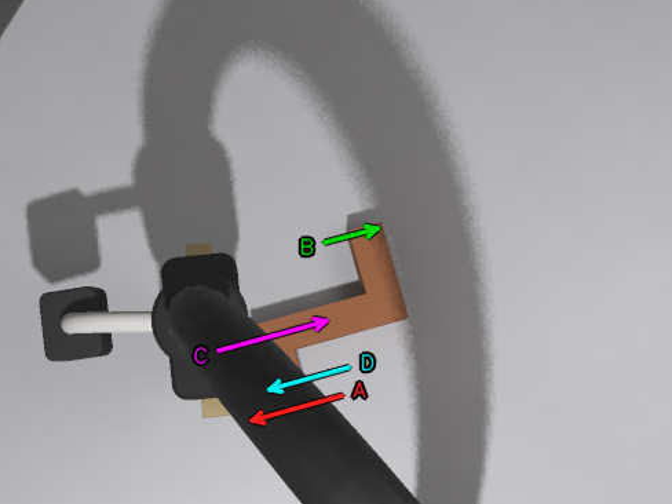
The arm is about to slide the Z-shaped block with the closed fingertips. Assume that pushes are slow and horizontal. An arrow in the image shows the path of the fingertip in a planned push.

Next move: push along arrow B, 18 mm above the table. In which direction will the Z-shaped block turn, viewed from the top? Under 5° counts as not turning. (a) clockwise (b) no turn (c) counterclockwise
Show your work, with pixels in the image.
The push goes from (325, 242) to (377, 228).
In the image, it goes mostly right.
The center of mass is at (329, 322).
The push's line passes above the center of mass.
Pushing right, above the center of mass, turns it clockwise.
Answer: a
